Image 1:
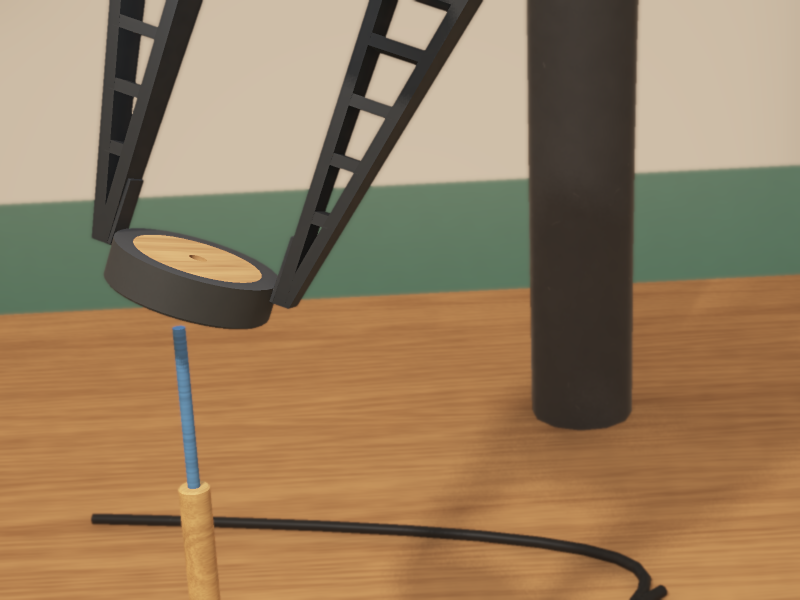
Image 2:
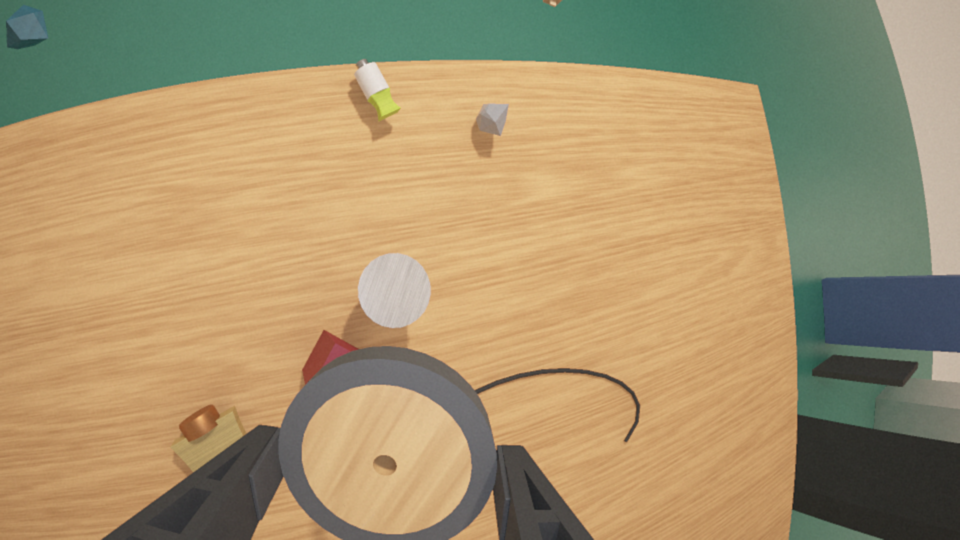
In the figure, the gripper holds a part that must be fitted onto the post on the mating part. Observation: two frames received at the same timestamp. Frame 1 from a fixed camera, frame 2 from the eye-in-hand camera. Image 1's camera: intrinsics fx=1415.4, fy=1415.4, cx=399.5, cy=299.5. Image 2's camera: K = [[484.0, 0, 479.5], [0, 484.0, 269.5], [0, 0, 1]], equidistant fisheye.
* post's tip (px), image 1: [178, 327]
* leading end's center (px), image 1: [186, 297]
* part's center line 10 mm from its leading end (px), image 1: [196, 265]
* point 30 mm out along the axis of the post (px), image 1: [169, 232]
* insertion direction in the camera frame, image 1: [0.04, 0.95, 0.30]
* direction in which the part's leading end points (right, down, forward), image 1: [-0.30, 0.92, 0.23]
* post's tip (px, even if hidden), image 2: [413, 479]
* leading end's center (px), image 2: [391, 442]
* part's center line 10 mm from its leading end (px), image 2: [386, 461]
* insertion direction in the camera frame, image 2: [-0.39, 0.03, 0.92]
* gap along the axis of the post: 15 mm
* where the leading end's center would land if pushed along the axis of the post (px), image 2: [378, 425]
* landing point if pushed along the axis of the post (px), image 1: [191, 347]
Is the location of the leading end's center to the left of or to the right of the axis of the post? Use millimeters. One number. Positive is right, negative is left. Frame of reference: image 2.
-9
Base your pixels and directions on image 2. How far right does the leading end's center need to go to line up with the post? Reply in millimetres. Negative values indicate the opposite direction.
9
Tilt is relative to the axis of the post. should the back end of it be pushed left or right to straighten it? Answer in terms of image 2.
right
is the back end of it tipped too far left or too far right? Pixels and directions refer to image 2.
left
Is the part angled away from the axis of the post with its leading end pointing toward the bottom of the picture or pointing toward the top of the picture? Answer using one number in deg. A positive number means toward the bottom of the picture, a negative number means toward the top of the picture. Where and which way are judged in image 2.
-6.3
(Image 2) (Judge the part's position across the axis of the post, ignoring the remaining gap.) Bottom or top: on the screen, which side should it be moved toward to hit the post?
bottom
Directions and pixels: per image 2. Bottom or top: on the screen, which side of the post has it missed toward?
top
